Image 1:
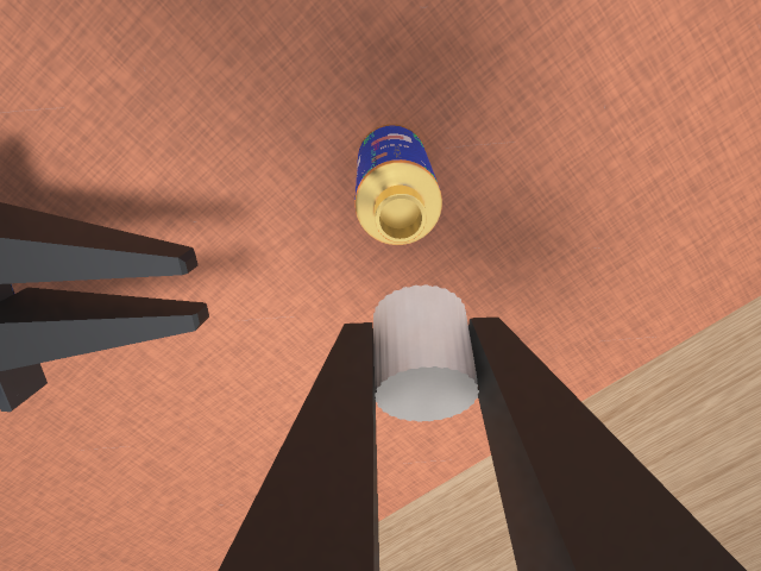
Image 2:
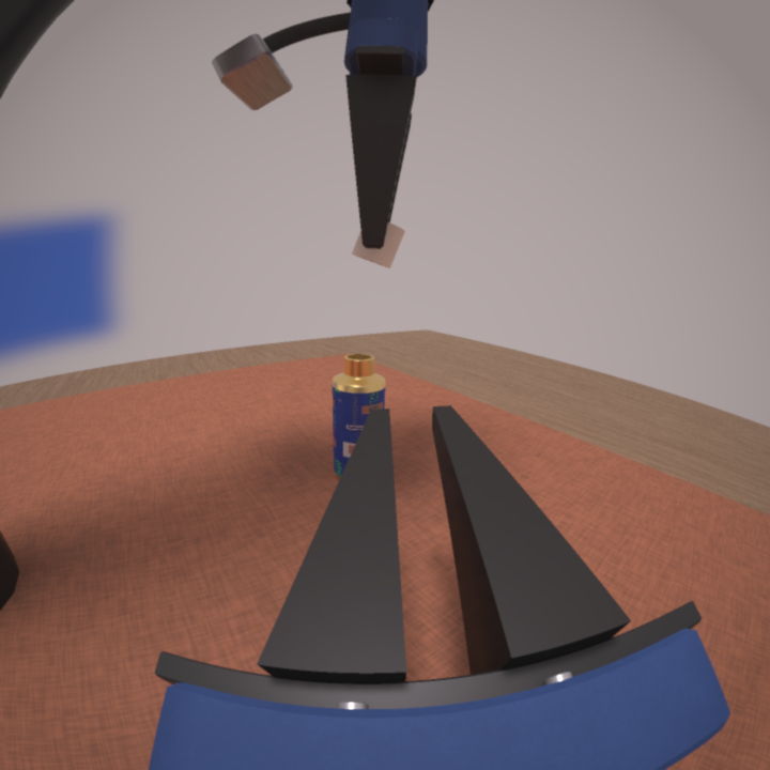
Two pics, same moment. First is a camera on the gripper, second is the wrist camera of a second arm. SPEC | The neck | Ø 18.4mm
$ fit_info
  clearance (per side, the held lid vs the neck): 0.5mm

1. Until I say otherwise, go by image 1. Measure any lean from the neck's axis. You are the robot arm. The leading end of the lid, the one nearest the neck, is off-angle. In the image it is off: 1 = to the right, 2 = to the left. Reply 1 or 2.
1
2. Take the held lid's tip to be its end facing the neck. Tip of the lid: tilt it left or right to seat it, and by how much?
Left by 3.0°
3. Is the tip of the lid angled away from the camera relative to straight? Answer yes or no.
no
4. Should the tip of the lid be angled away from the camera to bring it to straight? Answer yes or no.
yes
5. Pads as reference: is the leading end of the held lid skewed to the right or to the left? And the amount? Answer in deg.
right, 0.6°
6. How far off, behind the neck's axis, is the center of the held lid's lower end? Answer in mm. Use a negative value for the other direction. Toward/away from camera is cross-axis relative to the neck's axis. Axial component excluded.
+5
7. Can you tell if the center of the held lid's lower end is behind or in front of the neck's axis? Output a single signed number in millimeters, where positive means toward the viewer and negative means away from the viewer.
-5
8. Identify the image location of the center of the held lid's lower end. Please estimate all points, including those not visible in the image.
(419, 316)
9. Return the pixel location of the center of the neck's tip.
(400, 219)
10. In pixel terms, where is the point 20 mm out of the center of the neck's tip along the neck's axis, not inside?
(404, 241)
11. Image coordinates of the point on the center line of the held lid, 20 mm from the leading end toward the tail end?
(425, 381)
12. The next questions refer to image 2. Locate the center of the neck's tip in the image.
(359, 356)
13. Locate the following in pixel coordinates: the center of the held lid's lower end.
(370, 261)
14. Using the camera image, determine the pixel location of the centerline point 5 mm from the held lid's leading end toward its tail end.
(374, 253)
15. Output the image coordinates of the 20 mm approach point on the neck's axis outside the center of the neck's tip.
(360, 324)
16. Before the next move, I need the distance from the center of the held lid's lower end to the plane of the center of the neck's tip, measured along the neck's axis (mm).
57 mm
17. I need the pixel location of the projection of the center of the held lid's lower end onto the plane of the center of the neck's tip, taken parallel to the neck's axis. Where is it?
(367, 356)
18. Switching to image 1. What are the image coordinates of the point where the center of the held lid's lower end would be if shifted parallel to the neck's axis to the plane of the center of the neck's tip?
(405, 231)
